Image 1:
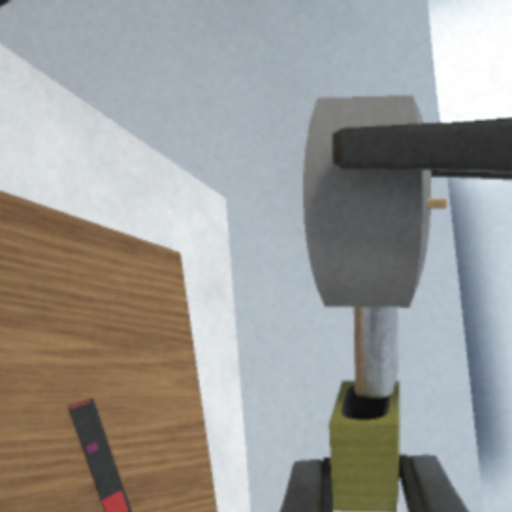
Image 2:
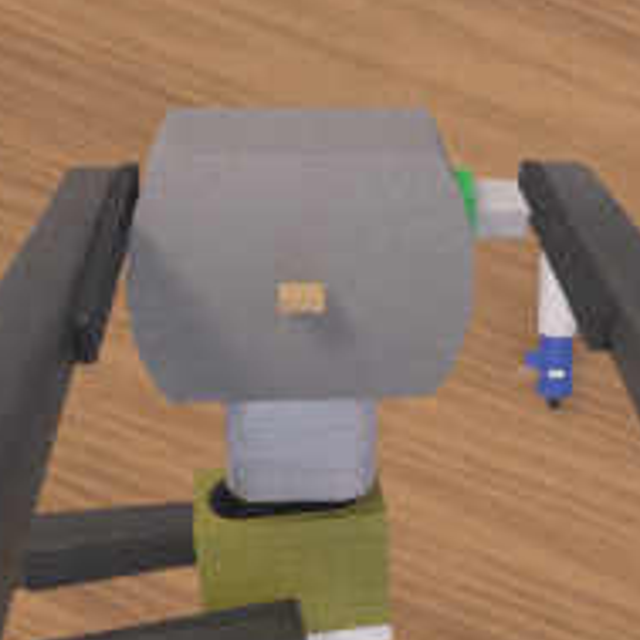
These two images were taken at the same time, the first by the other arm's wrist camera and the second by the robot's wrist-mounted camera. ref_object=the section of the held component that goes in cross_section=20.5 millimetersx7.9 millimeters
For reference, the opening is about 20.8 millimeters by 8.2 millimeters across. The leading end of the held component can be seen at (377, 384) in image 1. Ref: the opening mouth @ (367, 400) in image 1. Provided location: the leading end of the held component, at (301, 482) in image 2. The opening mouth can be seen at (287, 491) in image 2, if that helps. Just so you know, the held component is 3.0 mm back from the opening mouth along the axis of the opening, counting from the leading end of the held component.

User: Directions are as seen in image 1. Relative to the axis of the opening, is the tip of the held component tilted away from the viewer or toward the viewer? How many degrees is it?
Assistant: toward, 3°
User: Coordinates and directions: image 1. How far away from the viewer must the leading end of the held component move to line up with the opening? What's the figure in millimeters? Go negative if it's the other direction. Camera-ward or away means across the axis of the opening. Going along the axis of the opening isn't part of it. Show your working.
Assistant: Image 1: tip at (377, 384), opening at (367, 400)
Image 2: tip at (301, 482), opening at (287, 491)
Let g be the gap along the axis, d the offset away from image 1's camera, and s the offset to the right in image 1
s ≈ 2.3 mm
In image 1 it looks 3.4 mm out along the axis: 0.94 g + 0.35 d = 3.4
In image 2 it looks 2.0 mm across the axis (right is positive): 1.0 d + 0.09 s = 2.0
Solving: g = 2.9 mm, d = 1.8 mm
Answer: -1.8
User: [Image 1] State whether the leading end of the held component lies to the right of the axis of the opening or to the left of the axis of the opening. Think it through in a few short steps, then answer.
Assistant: Tip at (377, 384), opening at (367, 400)
Gap along the axis ≈ 3.0 mm
Pushed straight in, it lands at (377, 397)
Its miss has a component of 10.6 px to the right
Scale that way ≈ 4.59 px/mm
Offset = 10.6 / 4.59 = 2.3 mm
Answer: right
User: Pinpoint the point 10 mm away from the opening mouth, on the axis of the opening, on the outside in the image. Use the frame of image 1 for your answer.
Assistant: (365, 355)
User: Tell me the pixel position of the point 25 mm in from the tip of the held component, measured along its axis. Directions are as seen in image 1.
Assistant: (376, 263)
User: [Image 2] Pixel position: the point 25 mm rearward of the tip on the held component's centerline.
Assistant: (300, 327)
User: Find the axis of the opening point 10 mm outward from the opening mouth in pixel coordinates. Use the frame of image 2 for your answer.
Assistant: (283, 432)
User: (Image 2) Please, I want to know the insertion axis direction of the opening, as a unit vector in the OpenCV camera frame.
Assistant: [0.03, 0.92, 0.39]
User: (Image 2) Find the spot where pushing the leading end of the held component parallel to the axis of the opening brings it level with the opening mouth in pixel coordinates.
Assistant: (302, 499)
